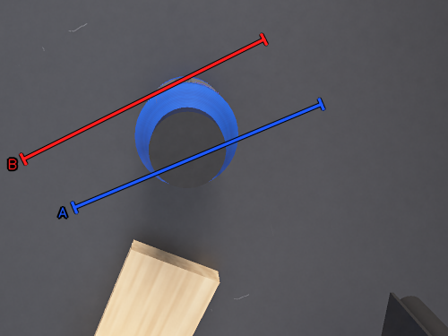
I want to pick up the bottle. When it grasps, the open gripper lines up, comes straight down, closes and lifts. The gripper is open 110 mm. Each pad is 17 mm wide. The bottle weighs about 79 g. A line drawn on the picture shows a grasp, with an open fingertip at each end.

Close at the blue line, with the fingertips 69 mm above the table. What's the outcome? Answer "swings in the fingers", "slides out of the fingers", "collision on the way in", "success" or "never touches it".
success
